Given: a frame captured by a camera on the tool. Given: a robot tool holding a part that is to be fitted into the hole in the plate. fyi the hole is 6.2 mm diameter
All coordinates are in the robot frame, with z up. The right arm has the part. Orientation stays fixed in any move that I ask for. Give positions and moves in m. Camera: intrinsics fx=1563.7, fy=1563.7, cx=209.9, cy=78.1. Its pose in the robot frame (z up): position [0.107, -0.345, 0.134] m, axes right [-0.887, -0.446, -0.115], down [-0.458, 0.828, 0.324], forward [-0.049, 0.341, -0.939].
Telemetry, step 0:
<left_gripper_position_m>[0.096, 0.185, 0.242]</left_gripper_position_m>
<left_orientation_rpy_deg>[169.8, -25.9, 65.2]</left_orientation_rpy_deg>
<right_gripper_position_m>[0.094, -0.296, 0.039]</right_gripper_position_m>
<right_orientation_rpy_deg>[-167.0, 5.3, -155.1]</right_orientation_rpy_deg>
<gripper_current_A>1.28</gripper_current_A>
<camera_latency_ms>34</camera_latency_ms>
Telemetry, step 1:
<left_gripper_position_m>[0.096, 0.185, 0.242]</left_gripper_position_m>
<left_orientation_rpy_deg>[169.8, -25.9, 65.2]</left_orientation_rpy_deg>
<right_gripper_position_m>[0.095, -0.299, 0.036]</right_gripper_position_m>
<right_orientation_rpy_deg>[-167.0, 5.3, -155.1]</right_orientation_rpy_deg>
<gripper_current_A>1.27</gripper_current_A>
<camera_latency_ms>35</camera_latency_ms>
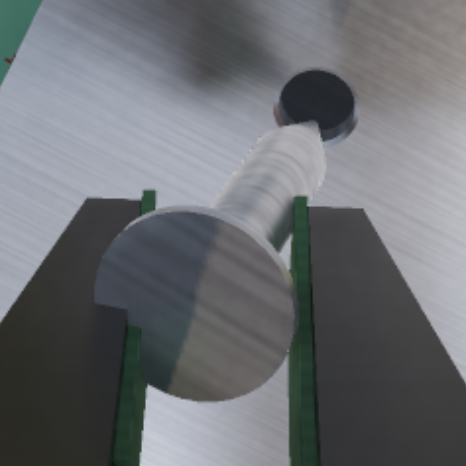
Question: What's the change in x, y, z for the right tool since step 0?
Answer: [0.001, -0.003, -0.003]
